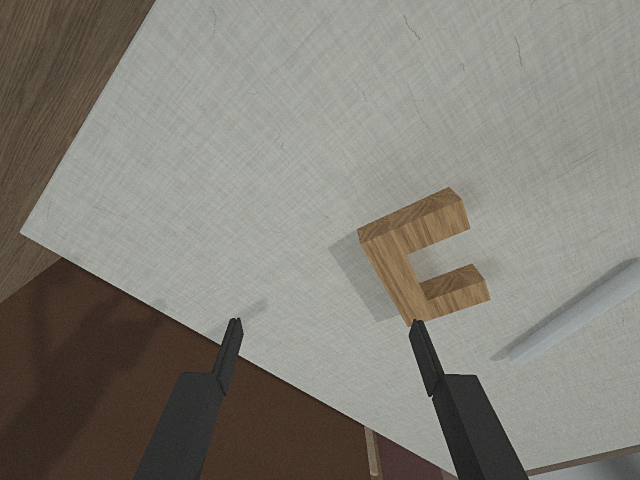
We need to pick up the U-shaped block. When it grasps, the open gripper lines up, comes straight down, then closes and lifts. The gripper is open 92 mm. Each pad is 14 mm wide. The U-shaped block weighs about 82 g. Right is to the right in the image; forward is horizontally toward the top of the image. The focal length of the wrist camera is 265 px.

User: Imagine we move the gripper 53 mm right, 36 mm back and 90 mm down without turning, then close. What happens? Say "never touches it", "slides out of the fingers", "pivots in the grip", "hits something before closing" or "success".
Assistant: success

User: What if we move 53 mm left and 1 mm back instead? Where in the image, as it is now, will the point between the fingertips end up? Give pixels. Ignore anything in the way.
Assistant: (230, 328)

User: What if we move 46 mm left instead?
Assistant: (242, 326)

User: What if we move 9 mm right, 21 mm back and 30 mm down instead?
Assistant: (338, 310)

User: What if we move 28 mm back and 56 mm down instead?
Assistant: (324, 291)

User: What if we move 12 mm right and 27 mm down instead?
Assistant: (345, 291)

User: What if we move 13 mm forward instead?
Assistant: (327, 310)

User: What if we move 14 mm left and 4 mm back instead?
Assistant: (302, 331)

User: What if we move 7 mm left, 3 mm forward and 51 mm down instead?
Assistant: (314, 264)
